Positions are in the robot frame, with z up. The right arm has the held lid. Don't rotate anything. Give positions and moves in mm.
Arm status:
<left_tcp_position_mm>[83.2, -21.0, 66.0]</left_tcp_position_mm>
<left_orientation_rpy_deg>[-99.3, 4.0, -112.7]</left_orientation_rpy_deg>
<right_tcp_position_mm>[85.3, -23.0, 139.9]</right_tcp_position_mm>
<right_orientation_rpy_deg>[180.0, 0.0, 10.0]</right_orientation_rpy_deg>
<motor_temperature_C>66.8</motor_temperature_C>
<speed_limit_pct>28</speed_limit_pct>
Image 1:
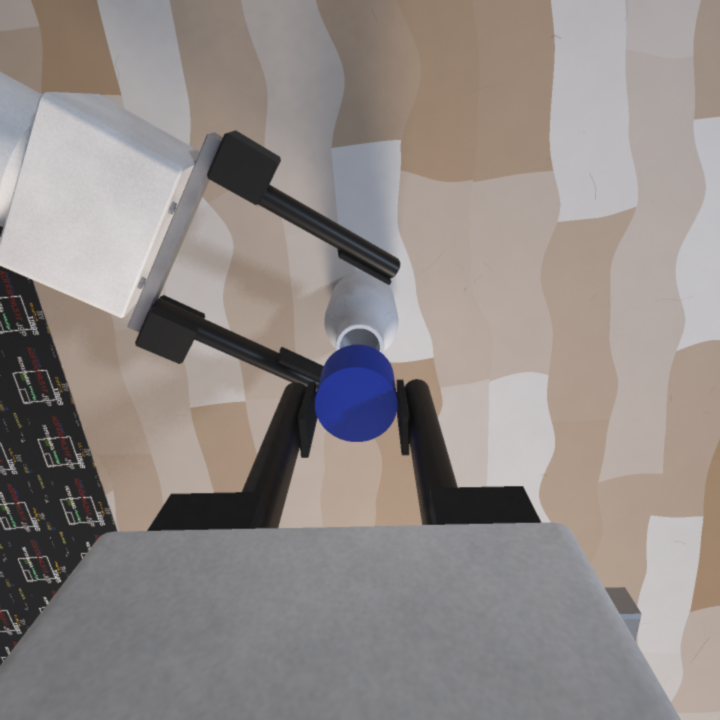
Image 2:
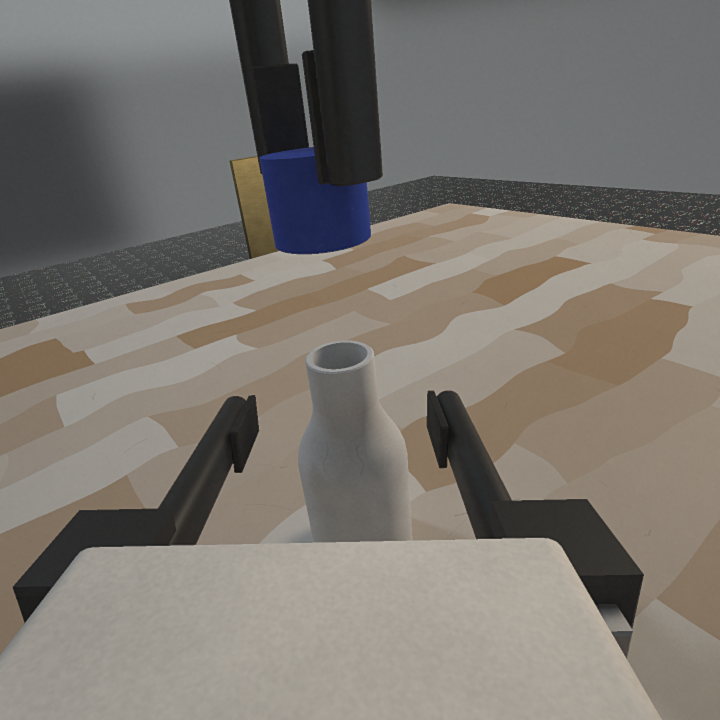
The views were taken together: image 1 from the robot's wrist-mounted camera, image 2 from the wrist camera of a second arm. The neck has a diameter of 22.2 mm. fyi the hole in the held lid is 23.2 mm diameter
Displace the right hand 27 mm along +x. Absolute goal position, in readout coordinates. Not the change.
[112.3, -23.0, 139.9]
